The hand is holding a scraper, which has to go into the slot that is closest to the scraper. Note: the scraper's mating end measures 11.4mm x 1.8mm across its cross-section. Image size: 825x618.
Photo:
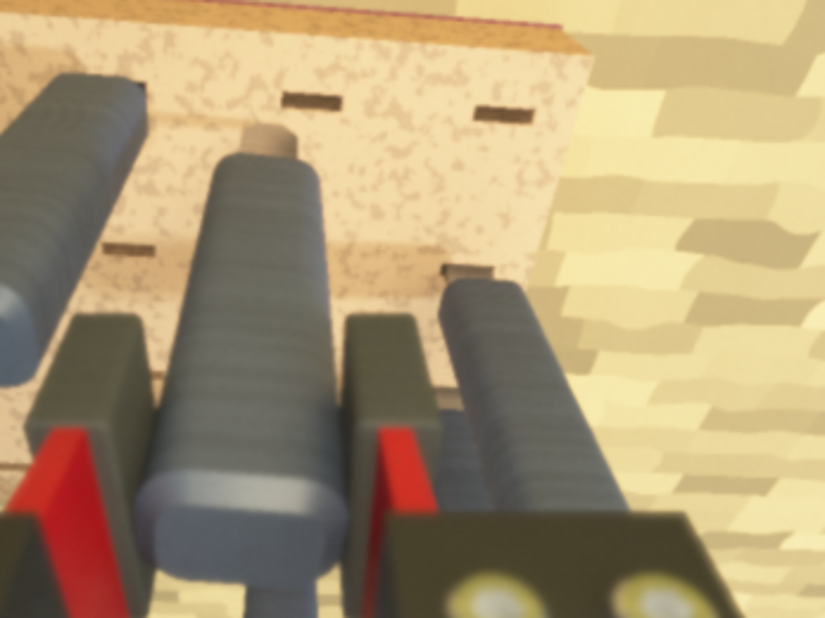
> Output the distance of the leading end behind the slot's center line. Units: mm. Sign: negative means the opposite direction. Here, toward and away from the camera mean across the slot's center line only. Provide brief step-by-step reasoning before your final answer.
Leading end at (270, 126), slot at (311, 102)
Gap along the axis ≈ 0.8 mm
Pushed straight in, it lands at (270, 125)
Its miss has a component of 23.5 px away from the viewer
Scale that way ≈ 5.07 px/mm
Offset = 23.5 / 5.07 = 4.6 mm
Answer: 4.6

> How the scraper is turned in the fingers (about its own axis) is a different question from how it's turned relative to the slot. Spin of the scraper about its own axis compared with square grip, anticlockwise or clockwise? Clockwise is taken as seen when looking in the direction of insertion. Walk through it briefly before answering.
Across its leading end, its midline runs from (257, 124) to (283, 127)
Square in the fingers, that would run from (257, 126) to (284, 126)
So it's rolled about 6° clockwise
Answer: Clockwise
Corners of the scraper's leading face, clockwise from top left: (257, 122), (284, 125), (283, 129), (257, 127)
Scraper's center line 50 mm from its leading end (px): (263, 221)
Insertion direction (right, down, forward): [0.00, -0.65, 0.76]
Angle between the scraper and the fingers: 0°
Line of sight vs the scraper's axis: 16°
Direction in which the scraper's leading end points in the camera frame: [0.00, -0.64, 0.77]
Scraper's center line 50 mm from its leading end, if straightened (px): (262, 224)
